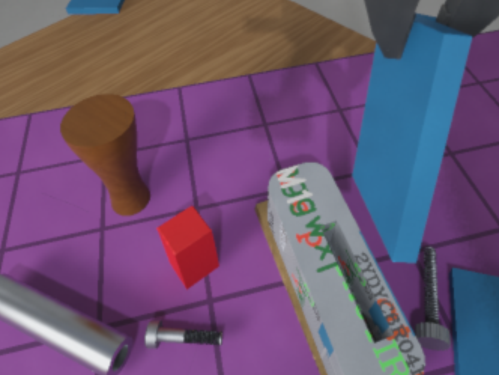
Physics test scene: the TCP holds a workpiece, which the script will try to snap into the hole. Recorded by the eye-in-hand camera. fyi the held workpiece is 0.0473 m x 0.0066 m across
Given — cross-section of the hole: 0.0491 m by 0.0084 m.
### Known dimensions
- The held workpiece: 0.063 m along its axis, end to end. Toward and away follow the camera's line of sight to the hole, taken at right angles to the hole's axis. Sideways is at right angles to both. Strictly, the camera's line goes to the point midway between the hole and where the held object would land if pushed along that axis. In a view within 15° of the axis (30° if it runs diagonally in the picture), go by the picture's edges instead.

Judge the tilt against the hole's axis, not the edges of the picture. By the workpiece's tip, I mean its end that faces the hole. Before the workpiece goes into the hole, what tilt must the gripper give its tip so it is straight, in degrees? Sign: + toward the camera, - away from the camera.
-30.2°
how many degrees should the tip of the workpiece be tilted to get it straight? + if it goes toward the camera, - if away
-30.2°
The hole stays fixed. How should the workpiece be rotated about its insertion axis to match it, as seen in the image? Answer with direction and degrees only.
counterclockwise 19.6 degrees
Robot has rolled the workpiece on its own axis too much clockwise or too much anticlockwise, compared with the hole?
clockwise
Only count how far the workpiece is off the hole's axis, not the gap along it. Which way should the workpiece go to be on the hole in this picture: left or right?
right
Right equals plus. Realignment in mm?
2 mm
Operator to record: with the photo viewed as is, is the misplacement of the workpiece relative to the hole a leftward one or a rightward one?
Leftward
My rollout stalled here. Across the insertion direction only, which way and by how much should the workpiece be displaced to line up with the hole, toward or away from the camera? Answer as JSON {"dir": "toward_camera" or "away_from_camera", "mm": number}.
{"dir": "toward_camera", "mm": 1}
